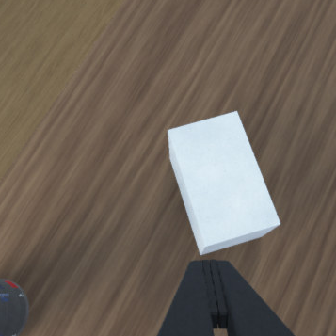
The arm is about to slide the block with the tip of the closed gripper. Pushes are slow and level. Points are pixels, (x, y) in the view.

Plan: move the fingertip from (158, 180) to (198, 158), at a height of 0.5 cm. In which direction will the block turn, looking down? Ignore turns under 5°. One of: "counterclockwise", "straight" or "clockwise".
clockwise
